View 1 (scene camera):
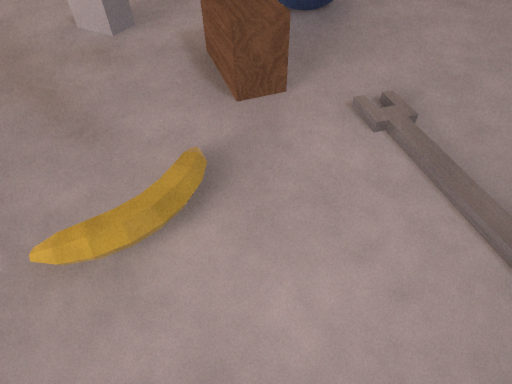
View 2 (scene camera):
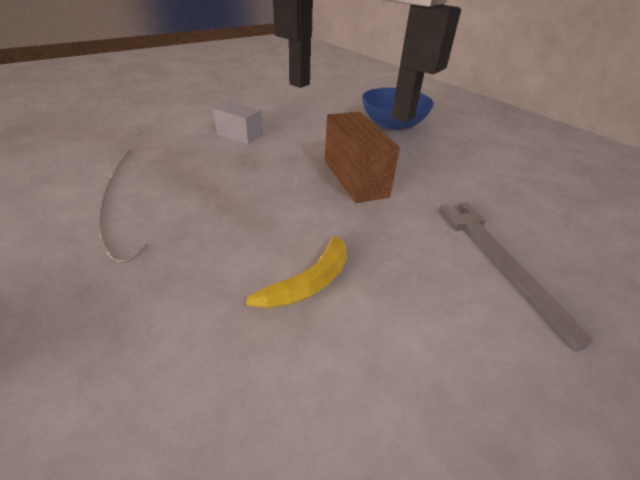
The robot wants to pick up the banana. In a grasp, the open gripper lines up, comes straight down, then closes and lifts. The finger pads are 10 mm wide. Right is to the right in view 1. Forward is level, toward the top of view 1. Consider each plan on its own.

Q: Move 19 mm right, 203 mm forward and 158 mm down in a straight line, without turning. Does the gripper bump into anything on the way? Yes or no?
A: Yes

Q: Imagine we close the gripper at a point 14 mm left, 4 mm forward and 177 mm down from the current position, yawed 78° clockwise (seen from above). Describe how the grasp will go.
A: A finger hits the banana on the way in.

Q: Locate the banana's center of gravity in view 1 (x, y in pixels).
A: (143, 206)
